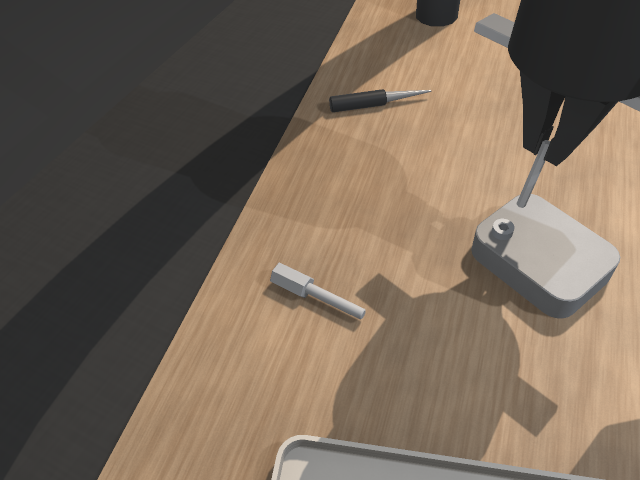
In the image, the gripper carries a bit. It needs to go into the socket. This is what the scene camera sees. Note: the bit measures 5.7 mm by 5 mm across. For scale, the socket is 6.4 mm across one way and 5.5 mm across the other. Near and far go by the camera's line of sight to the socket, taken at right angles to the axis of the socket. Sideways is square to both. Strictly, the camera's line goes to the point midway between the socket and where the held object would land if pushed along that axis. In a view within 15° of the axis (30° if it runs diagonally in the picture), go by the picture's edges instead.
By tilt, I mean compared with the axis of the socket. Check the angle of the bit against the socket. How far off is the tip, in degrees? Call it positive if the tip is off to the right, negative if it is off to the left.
-5°
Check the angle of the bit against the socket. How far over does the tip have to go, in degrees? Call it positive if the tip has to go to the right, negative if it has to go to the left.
+5°
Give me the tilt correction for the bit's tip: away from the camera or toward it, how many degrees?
Away from the camera, 9°
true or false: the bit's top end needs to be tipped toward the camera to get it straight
true
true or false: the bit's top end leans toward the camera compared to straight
false
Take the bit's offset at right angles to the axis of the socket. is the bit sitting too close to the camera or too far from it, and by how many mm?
too far from the camera, 11 mm
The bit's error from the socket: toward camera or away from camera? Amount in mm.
Away from camera, 11 mm.
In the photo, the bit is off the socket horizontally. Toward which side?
The right side
